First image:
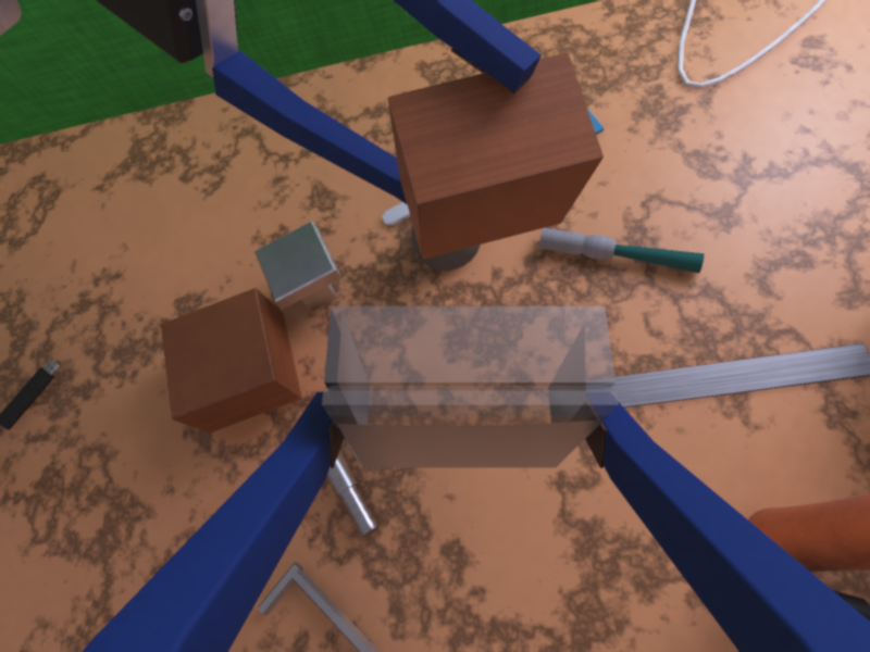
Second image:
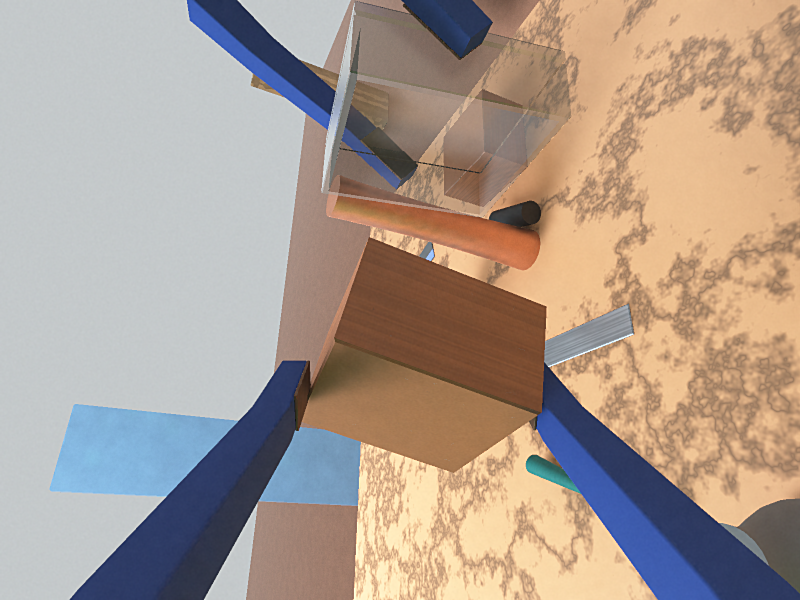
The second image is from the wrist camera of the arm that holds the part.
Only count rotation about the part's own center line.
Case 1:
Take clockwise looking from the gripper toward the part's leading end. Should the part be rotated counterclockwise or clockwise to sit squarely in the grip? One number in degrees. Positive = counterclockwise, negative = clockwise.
18
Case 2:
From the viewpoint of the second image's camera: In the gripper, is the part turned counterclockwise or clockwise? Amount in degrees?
clockwise, 18 degrees
